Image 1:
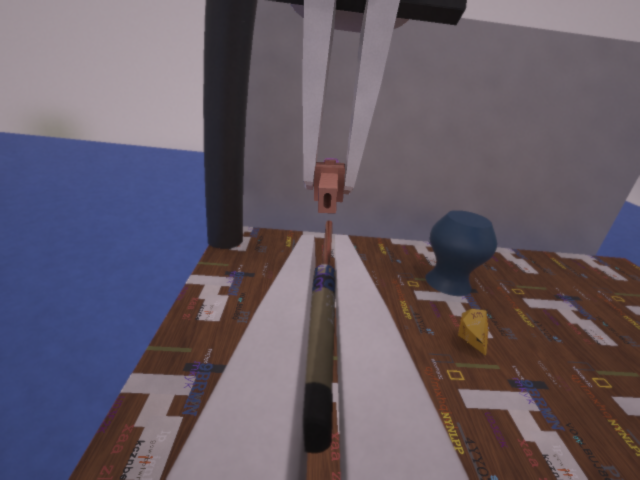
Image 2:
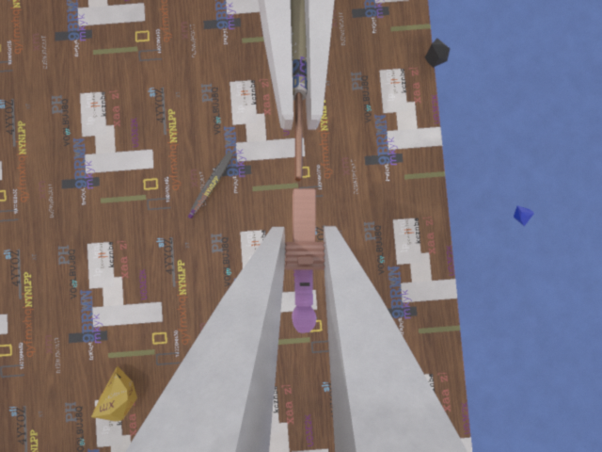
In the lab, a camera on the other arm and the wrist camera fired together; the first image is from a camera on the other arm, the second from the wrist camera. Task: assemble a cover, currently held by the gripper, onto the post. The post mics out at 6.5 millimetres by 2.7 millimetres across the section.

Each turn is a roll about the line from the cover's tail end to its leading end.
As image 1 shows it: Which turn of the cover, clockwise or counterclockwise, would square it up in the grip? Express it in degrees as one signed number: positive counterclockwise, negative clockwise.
-5

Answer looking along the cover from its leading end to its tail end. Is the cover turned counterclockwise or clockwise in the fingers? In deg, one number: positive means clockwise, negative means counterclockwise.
-5

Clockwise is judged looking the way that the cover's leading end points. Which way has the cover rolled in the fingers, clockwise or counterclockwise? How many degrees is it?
5° clockwise
